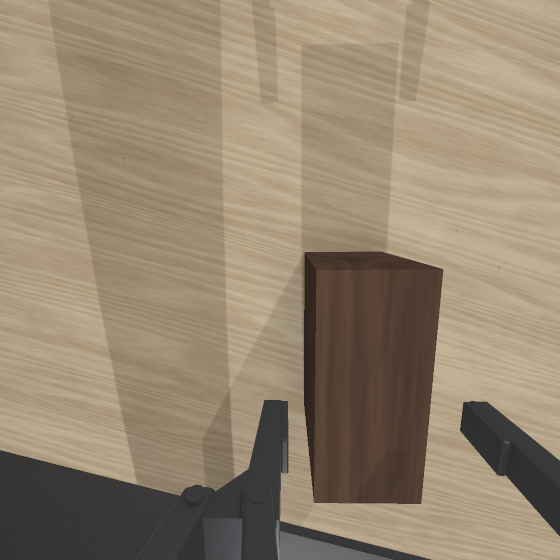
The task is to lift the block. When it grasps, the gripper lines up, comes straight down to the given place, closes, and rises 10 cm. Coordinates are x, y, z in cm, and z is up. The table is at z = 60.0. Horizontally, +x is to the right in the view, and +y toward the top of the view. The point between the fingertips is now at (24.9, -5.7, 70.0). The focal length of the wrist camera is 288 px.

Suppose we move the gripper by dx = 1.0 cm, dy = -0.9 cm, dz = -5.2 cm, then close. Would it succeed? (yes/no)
yes

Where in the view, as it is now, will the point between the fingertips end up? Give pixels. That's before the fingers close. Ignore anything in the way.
(363, 369)

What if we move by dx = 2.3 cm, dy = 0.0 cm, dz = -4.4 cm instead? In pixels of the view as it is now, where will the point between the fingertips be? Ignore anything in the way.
(392, 362)
